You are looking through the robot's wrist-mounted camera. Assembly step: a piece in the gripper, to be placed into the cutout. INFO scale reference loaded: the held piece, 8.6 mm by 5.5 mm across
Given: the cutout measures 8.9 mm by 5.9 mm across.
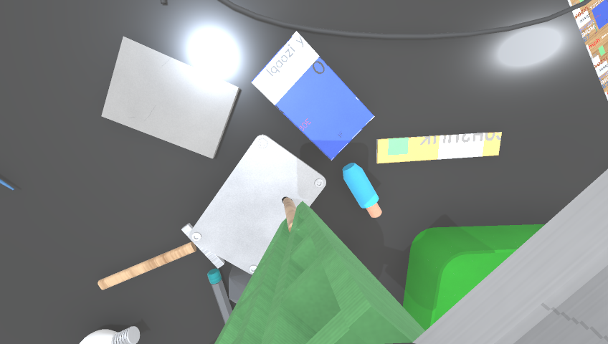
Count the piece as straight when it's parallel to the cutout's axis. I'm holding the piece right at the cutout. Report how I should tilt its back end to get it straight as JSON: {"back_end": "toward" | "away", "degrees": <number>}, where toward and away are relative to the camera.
{"back_end": "away", "degrees": 11.7}
